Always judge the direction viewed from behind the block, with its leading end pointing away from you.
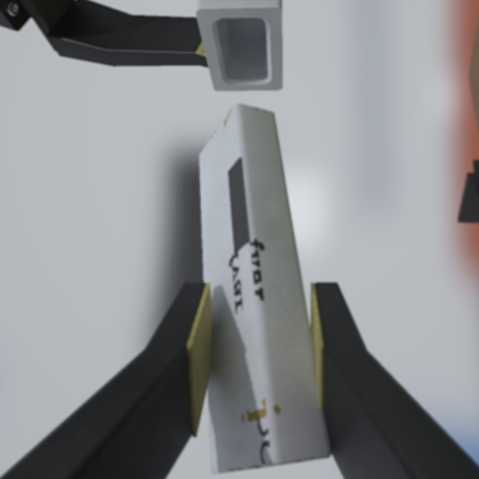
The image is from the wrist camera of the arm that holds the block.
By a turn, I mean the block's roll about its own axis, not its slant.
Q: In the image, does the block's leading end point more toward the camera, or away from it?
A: Away
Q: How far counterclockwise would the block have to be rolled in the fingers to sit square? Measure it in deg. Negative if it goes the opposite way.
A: 30
